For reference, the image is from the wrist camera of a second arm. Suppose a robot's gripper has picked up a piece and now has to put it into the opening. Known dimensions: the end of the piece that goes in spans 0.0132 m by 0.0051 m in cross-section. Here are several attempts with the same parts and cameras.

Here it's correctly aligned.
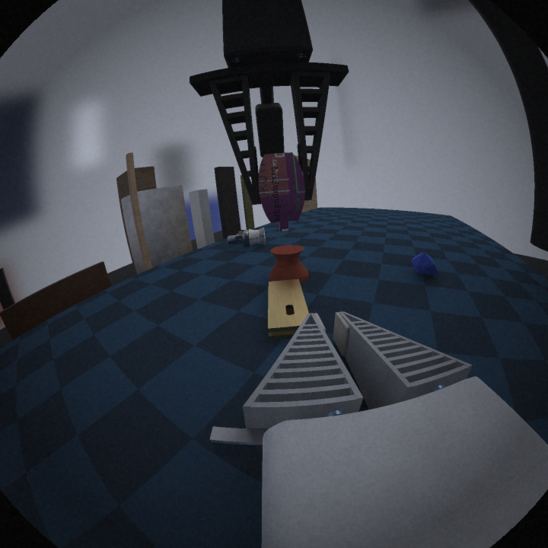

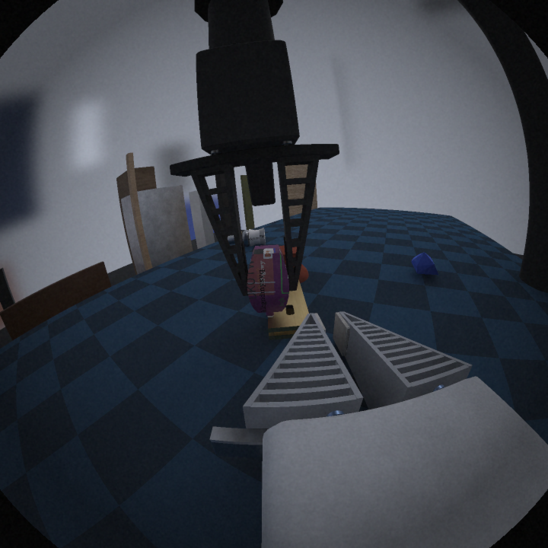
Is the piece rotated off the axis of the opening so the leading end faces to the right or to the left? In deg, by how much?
3° left
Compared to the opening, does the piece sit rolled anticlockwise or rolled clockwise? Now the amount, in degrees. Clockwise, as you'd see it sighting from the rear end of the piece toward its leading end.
1° anticlockwise
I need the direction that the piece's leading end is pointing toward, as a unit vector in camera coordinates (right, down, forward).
[0.04, 0.93, 0.37]

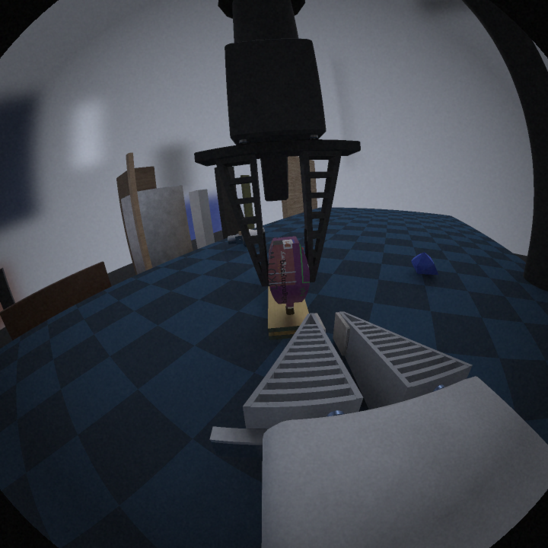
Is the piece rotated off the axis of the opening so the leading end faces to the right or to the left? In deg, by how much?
0°
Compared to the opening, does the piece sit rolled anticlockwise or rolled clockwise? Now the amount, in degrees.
0°
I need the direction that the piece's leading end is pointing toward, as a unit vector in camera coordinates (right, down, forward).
[0.09, 0.93, 0.37]

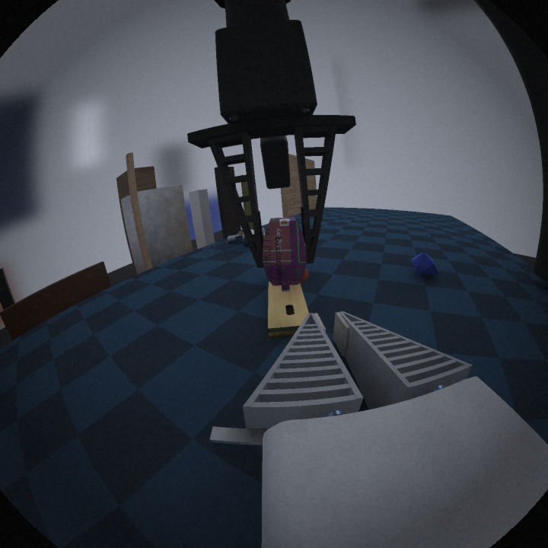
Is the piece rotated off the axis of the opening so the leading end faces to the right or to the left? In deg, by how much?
2° left
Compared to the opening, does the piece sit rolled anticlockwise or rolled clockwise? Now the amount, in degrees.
2° clockwise
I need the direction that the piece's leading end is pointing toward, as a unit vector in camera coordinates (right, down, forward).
[0.06, 0.93, 0.36]

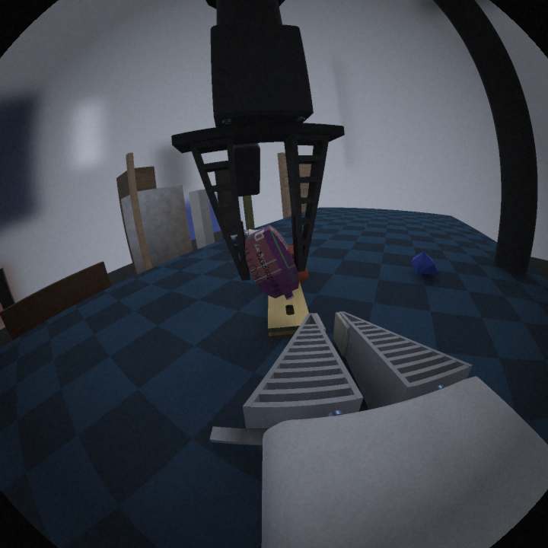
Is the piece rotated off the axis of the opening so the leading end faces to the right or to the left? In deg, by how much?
21° right
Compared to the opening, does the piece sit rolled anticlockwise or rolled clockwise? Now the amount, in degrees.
1° anticlockwise
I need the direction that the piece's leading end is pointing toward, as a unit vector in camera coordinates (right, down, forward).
[0.43, 0.84, 0.32]

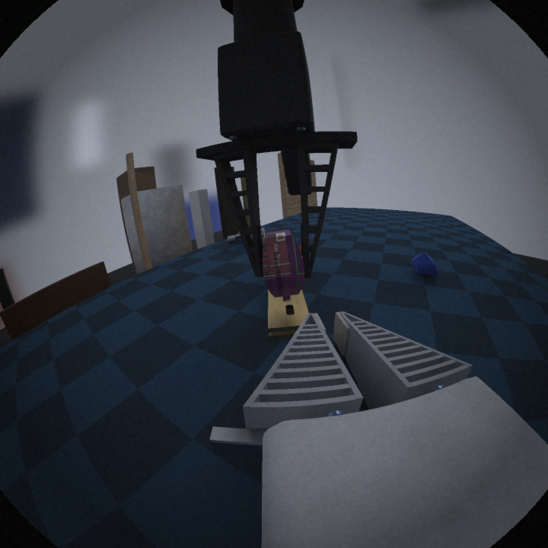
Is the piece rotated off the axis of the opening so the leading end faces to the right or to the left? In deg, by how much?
2° right
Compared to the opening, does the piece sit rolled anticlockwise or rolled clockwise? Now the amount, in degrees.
1° anticlockwise
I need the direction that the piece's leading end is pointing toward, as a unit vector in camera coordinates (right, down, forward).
[0.13, 0.93, 0.35]

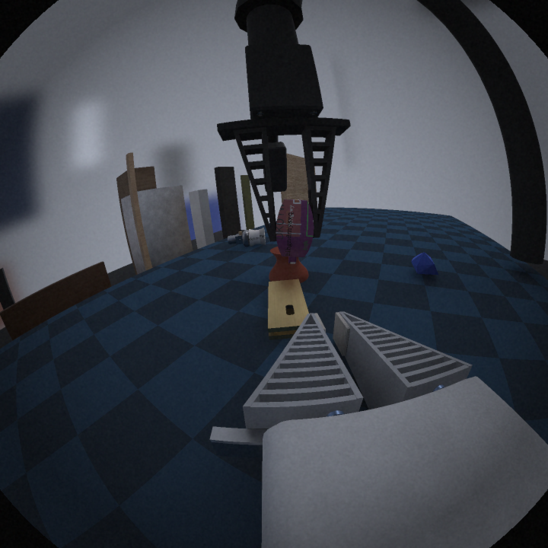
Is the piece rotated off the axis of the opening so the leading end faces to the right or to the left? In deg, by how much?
7° left
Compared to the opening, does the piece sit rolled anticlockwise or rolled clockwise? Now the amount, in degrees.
4° clockwise
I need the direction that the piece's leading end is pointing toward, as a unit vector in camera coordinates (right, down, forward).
[-0.03, 0.94, 0.35]

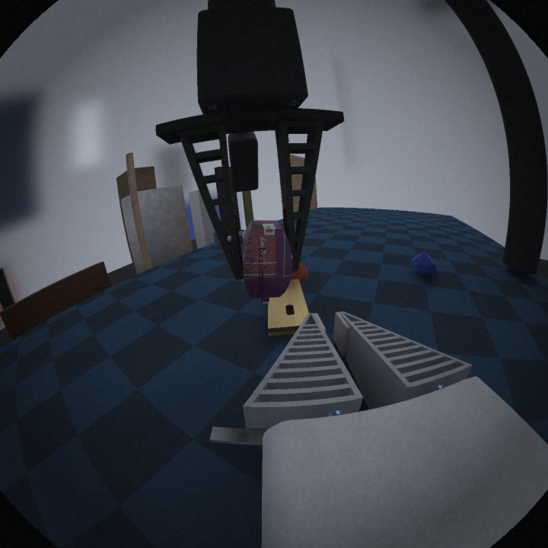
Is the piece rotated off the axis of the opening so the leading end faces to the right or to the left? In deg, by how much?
7° left
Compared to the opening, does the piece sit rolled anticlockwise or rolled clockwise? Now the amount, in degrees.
7° anticlockwise
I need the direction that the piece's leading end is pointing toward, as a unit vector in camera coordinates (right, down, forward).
[-0.04, 0.89, 0.45]
